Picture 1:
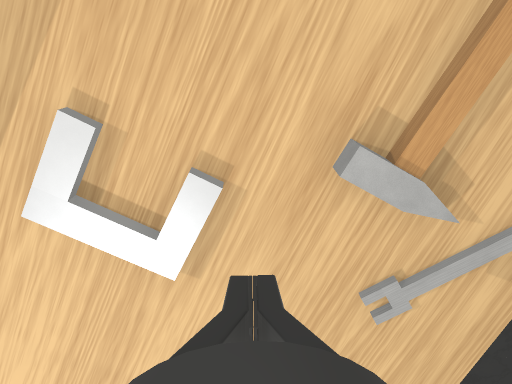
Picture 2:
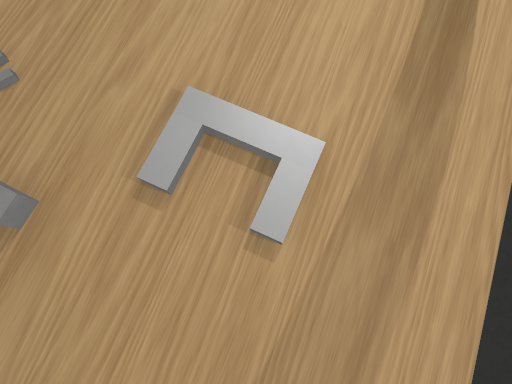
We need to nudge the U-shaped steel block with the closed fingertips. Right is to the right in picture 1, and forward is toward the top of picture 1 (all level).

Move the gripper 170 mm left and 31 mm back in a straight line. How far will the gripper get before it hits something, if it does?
All the way
